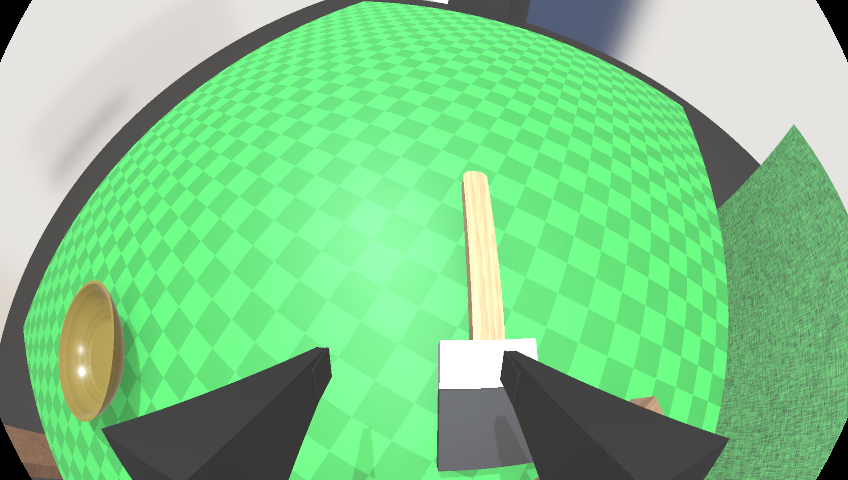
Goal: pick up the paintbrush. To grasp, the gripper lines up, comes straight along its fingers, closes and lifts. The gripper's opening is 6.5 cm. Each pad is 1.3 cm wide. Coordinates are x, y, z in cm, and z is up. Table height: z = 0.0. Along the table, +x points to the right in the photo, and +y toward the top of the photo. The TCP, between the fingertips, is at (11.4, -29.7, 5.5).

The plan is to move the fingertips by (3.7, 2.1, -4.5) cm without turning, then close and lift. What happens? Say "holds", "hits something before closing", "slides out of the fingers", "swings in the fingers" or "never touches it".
holds

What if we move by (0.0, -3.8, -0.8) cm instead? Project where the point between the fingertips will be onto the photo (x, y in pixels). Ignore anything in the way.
(415, 460)

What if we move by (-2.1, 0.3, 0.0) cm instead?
(359, 356)

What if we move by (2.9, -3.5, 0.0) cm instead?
(495, 453)

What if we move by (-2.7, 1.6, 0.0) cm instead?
(348, 323)
